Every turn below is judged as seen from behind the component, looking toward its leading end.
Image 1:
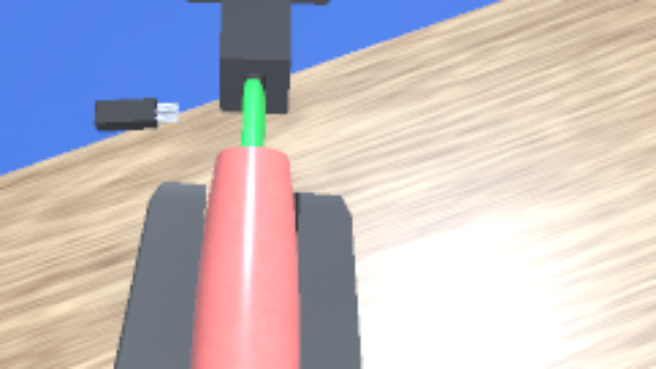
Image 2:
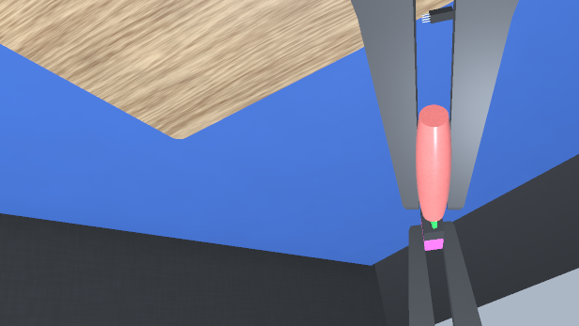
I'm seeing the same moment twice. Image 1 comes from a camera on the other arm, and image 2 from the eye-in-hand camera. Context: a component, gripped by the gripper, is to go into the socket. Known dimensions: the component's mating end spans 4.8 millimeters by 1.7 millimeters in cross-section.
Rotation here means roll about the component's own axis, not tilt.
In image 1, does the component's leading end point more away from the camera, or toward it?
away

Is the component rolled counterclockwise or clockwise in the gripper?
counterclockwise

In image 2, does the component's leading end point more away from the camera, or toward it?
away

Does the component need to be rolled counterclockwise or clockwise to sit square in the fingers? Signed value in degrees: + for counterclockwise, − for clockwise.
-19
